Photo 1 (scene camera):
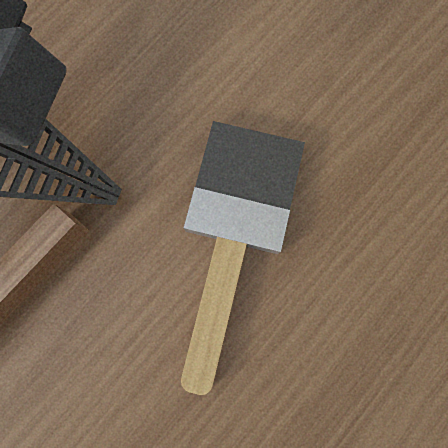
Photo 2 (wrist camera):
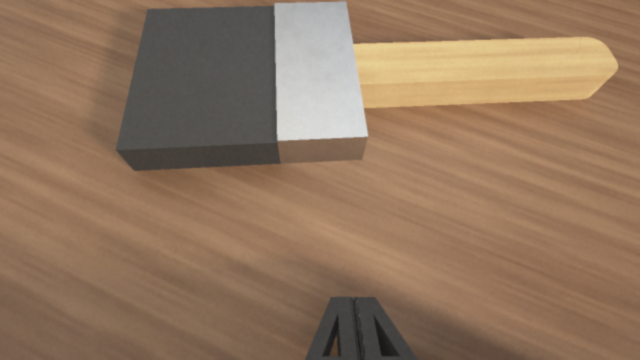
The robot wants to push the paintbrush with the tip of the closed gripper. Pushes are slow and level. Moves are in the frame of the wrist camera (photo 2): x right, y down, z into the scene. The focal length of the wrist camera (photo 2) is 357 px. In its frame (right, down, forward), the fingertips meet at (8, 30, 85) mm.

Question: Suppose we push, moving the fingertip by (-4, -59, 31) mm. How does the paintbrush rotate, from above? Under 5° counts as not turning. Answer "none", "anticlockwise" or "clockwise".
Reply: none
